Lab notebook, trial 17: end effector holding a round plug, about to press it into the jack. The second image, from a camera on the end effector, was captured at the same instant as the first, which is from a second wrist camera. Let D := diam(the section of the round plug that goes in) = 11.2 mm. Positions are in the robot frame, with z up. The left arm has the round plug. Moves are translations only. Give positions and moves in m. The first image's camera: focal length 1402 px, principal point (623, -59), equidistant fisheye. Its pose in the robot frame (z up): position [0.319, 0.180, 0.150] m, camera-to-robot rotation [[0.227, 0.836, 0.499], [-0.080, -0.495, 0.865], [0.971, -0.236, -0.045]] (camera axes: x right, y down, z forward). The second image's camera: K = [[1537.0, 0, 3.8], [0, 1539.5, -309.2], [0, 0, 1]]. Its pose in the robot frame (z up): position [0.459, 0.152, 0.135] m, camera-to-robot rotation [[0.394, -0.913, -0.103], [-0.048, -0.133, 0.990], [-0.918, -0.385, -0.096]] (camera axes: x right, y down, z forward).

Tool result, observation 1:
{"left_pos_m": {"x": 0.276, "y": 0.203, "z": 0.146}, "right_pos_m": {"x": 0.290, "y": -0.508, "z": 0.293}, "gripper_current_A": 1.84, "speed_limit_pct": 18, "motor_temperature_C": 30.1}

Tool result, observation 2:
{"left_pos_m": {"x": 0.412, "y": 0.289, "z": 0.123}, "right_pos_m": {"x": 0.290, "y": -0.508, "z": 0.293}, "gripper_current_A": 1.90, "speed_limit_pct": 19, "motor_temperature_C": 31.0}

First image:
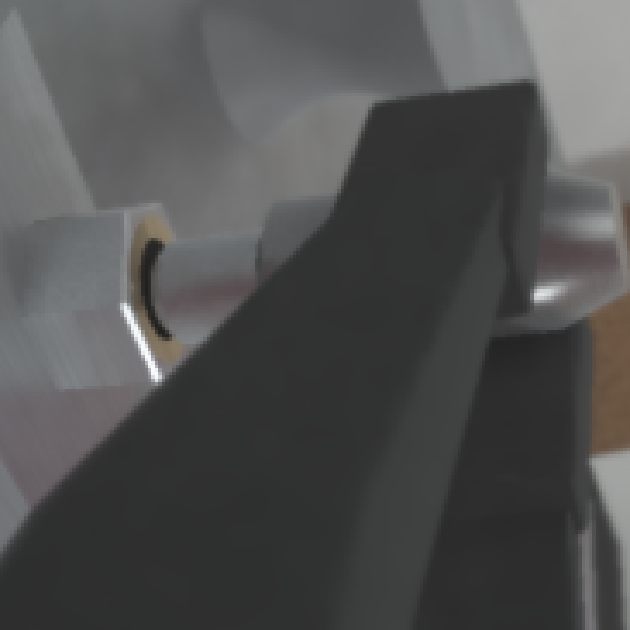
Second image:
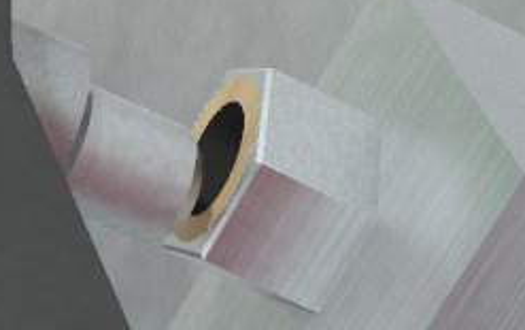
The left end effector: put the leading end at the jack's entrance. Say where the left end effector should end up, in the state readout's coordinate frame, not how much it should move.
{"x": 0.415, "y": 0.293, "z": 0.120}
